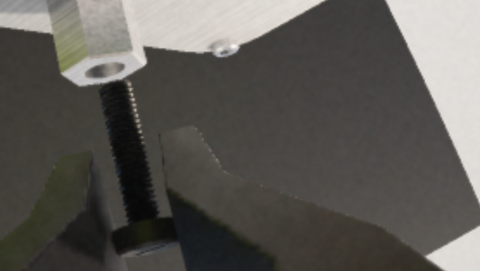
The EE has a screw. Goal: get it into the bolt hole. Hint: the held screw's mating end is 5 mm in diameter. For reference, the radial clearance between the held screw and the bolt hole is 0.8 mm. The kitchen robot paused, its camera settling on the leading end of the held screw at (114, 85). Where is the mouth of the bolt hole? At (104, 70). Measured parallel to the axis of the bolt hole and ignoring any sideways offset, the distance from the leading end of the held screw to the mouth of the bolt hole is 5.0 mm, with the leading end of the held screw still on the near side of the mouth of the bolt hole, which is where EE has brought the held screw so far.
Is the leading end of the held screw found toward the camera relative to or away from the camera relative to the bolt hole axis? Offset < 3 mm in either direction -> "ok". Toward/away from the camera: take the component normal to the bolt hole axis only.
toward
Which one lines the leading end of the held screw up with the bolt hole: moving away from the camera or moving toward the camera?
away
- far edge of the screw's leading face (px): (115, 90)
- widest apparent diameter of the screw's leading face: 33 px
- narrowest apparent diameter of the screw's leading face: 10 px
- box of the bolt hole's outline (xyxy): [84, 62, 125, 78]
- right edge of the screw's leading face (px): (130, 81)
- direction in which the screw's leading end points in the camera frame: [-0.20, -0.91, 0.35]
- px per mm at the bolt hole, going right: 6.5
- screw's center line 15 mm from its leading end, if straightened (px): (136, 184)
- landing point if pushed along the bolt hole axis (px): (107, 53)
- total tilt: 0°
